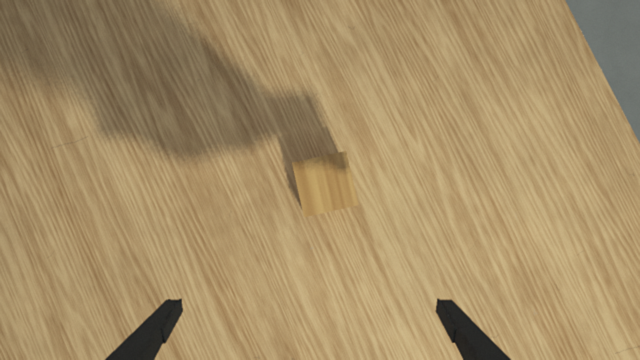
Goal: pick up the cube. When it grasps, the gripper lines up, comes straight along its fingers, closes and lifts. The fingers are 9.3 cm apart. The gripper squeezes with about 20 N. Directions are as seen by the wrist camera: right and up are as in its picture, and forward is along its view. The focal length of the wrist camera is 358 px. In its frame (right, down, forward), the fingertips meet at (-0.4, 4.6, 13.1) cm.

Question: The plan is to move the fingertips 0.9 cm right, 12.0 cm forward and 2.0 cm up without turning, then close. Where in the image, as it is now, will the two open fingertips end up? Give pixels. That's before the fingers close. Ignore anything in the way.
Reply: (261, 216) and (393, 217)

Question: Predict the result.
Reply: It slips out as the fingers close.

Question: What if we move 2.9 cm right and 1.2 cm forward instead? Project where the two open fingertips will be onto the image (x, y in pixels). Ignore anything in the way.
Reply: (267, 294) and (497, 294)

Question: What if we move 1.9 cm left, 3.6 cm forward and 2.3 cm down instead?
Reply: (171, 326) and (370, 326)
